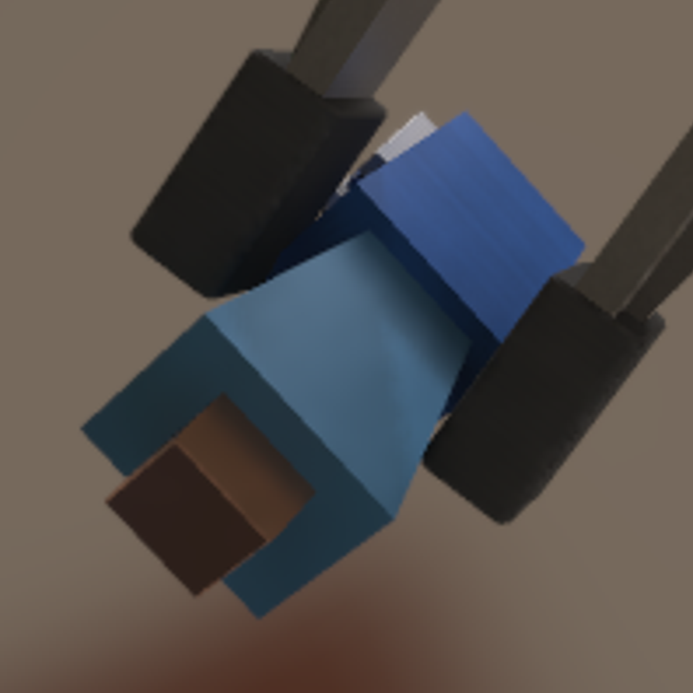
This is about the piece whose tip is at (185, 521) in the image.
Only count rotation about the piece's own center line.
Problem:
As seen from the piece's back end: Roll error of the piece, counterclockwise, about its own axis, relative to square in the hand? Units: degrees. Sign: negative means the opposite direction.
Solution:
15
